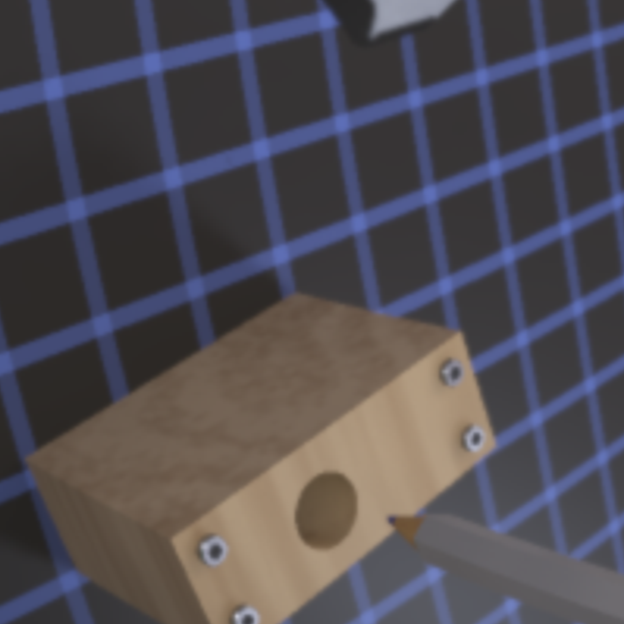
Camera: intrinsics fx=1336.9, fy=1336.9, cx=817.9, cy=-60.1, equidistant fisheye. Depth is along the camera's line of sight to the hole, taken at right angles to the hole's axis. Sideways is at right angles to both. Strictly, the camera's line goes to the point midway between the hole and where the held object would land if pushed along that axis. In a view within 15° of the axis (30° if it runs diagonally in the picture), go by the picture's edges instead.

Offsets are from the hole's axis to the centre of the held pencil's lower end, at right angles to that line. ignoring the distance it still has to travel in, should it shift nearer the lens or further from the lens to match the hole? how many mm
further from the lens, 2 mm

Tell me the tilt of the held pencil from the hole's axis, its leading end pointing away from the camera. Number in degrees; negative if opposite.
+8.2

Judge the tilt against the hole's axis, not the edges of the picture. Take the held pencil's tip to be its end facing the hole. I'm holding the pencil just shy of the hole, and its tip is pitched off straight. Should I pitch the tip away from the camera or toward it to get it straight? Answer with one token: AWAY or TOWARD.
TOWARD

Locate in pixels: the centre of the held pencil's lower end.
[388, 518]

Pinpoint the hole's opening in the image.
[327, 511]

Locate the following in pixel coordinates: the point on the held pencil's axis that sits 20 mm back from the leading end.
[466, 549]

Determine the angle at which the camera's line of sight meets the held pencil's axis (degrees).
37.6

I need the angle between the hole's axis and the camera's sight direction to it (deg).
43.3

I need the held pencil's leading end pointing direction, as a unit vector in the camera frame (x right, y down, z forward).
[-0.80, 0.08, 0.60]

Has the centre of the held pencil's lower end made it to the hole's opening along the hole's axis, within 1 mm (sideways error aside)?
No

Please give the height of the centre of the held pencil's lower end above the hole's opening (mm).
16

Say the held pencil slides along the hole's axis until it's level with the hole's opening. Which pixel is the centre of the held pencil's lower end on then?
[323, 494]

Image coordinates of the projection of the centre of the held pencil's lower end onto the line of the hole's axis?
[392, 536]
